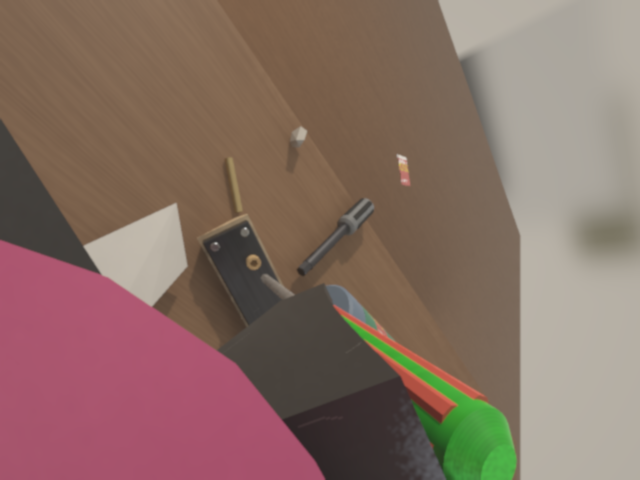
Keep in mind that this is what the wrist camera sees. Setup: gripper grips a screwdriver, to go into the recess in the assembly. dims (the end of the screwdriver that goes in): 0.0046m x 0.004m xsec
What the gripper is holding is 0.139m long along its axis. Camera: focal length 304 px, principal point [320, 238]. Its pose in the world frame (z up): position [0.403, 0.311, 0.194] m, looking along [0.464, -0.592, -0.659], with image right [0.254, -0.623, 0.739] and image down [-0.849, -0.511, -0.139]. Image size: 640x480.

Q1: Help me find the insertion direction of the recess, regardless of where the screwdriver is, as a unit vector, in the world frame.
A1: [0.45, -0.28, -0.85]
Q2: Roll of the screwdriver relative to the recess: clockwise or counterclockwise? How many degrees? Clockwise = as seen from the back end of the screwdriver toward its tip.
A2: Hard to tell from this view: somewhere between 10° clockwise and 24° counterclockwise. I'd look again from closer, or from another side.
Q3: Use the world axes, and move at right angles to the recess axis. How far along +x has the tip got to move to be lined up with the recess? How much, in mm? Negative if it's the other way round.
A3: 1
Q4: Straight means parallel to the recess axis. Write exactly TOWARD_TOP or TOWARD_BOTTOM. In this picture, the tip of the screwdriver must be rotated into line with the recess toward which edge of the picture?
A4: TOWARD_TOP
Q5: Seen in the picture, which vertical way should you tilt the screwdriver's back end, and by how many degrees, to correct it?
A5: Down, 4°
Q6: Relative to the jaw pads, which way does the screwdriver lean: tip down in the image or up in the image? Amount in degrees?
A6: 0°
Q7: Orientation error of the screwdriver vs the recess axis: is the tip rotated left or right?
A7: Left
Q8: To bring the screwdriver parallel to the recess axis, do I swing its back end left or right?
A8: Left
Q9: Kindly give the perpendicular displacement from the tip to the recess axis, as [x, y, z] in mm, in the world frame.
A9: [0.8, 2.2, -0.3]
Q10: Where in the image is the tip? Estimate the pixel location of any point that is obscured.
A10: [264, 277]
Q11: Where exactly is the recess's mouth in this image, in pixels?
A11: [254, 263]
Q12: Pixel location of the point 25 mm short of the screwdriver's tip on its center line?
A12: [275, 287]
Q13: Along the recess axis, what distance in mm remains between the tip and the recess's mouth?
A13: Can't tell exactly when looking along the axis: roughly 24 to 45 mm. A side view would settle it.
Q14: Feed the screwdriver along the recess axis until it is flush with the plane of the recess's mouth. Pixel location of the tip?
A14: [256, 266]
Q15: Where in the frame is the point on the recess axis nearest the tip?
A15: [261, 274]
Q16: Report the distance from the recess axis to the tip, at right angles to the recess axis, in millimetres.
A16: 2
